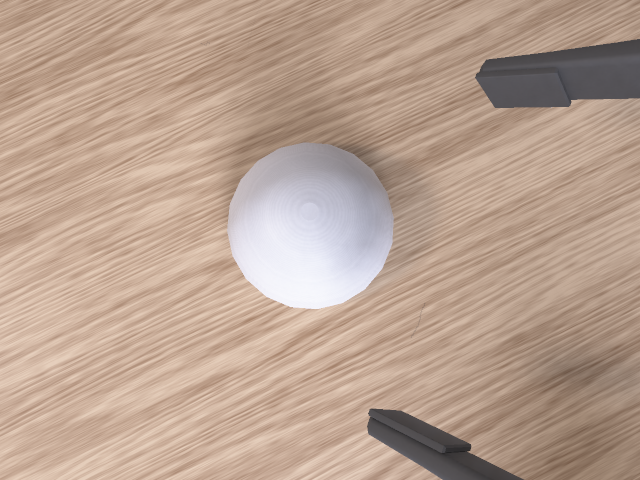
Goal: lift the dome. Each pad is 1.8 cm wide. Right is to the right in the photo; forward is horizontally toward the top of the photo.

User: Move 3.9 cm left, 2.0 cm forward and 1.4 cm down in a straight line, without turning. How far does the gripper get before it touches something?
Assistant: All the way
